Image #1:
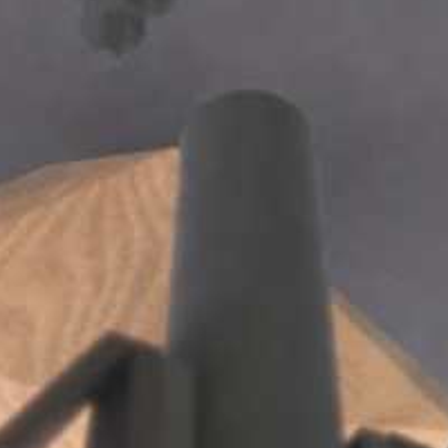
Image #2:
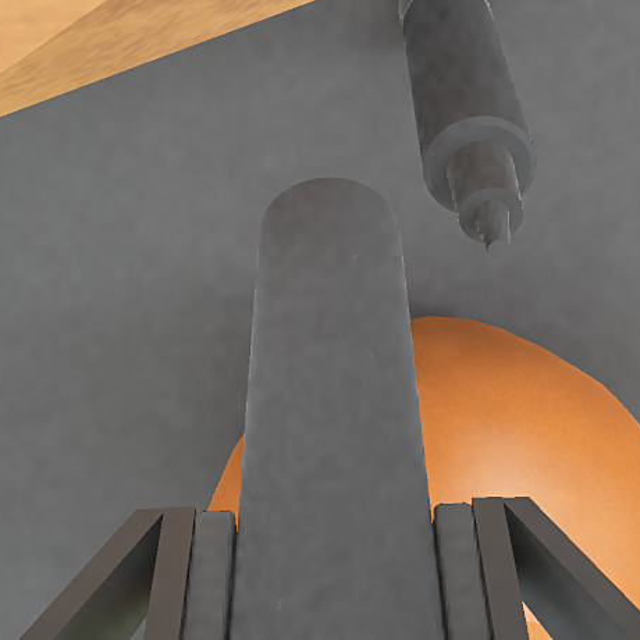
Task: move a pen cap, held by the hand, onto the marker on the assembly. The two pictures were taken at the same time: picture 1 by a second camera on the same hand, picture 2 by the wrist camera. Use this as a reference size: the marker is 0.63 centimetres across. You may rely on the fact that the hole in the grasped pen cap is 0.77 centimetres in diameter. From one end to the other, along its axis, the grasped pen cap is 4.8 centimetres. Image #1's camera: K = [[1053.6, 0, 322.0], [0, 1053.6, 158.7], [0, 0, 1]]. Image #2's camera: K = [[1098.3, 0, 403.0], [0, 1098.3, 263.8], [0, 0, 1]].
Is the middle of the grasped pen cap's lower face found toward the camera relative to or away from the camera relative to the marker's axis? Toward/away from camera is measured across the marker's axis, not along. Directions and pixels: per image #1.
away
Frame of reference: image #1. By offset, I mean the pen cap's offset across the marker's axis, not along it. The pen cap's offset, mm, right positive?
12.2 mm
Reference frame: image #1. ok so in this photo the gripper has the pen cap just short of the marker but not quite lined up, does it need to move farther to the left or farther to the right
farther to the left
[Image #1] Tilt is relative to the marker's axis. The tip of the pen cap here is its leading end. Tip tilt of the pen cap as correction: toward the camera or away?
As correction, the tip should be tilted 2° toward the camera.
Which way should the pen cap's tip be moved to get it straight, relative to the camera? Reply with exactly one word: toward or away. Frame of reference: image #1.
toward
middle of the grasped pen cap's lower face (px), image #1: [248, 144]
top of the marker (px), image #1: [105, 59]
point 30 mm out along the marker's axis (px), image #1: [50, 342]
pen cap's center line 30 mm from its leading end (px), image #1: [251, 422]
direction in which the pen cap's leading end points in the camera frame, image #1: [-0.06, -0.59, 0.81]
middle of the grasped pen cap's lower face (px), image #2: [329, 235]
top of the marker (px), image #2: [498, 249]
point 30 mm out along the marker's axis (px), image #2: [561, 522]
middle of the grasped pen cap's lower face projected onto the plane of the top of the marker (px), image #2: [329, 233]
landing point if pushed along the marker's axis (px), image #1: [248, 142]
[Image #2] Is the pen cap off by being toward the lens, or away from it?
Toward the lens, 3.5 mm.
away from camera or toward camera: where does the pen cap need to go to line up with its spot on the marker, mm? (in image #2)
away from camera, 3.5 mm
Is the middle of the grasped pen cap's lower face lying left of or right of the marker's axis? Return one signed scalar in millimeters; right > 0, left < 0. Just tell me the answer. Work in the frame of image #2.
-13.6
